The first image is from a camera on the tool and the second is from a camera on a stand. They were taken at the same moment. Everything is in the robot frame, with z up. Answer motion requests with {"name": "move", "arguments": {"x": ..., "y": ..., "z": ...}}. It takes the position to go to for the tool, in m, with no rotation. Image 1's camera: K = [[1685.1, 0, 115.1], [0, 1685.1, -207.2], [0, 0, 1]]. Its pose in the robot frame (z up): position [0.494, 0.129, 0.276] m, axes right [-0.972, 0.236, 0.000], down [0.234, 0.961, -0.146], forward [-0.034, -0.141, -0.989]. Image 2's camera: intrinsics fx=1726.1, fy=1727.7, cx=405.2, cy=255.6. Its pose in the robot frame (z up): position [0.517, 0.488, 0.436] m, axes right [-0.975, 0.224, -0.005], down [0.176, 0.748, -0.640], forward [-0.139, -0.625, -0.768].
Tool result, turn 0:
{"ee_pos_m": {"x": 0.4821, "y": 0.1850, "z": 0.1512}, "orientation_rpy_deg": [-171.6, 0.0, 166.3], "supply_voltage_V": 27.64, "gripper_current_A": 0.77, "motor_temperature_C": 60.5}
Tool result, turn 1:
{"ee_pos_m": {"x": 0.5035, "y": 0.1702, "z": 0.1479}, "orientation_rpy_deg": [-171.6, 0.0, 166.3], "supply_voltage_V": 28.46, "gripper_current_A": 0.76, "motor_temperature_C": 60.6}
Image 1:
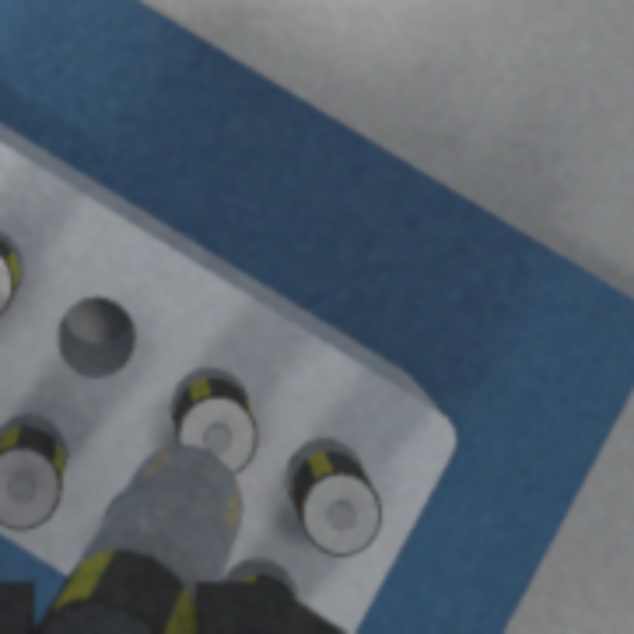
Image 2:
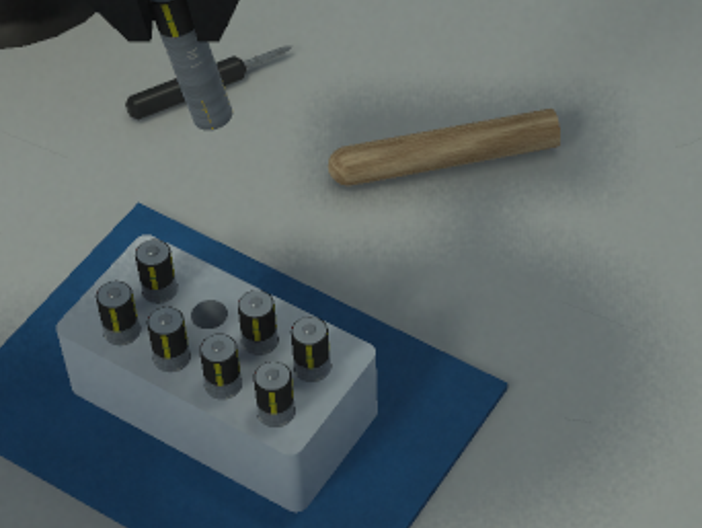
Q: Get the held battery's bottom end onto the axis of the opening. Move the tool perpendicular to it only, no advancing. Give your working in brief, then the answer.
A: Now at {"x": 0.5035, "y": 0.1702, "z": 0.1479}
Move by {"x": 0.0085, "y": -0.0026, "z": 0.0000}
x: 0.5035 + 0.0085 = 0.5120
y: 0.1702 - 0.0026 = 0.1676
z: 0.1479 + 0.0000 = 0.1479
=> {"name": "move", "arguments": {"x": 0.5120, "y": 0.1676, "z": 0.1479}}
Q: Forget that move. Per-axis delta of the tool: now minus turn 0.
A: {"x": 0.0214, "y": -0.0148, "z": -0.0033}
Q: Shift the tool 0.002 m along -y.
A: {"name": "move", "arguments": {"x": 0.5035, "y": 0.1682, "z": 0.1479}}
